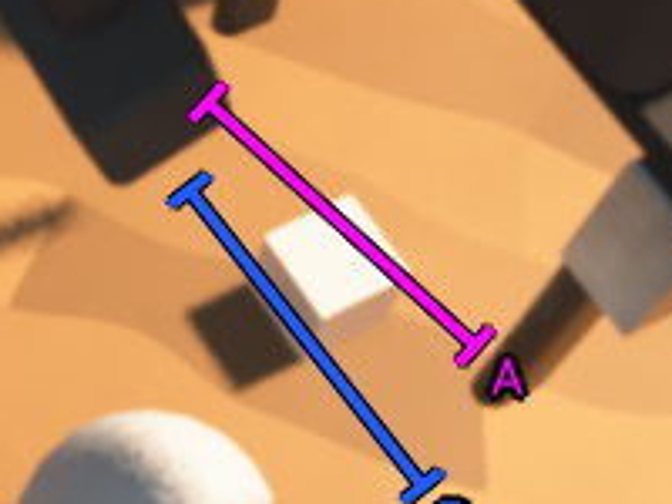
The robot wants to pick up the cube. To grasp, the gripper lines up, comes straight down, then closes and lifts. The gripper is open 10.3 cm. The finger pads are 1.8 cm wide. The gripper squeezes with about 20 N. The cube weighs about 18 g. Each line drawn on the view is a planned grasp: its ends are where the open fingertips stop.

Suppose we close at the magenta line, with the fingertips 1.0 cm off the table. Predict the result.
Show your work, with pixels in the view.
Open fingertips: (208, 102) and (475, 346)
Way in: clear.
The fingers overlap it by 1.7 cm from their tips.
They only catch its edge, so the first finger pushes it aside.
Answer: A finger catches its edge, and pushes it aside.
